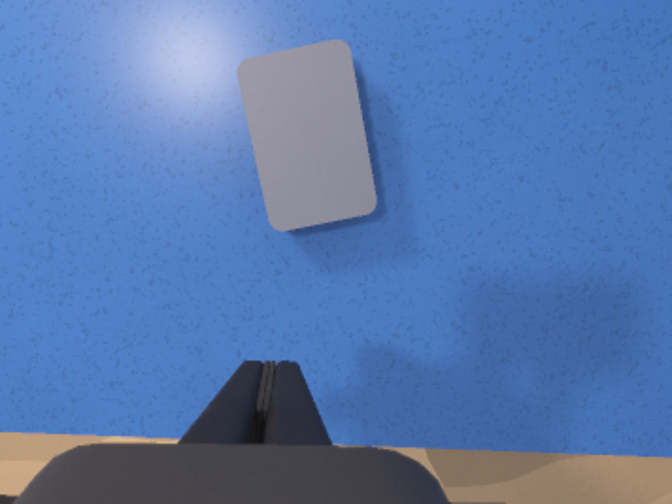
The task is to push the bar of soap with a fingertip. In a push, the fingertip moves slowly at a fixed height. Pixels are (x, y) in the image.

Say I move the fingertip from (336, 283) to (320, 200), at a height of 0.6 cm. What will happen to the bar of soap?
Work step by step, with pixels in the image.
In the image, it goes mostly up.
The center of mass is at (308, 138).
The push's line passes through the center of mass.
Pushing up, through the center of mass, slides it with almost no turn.
Answer: It slides along with almost no turn.
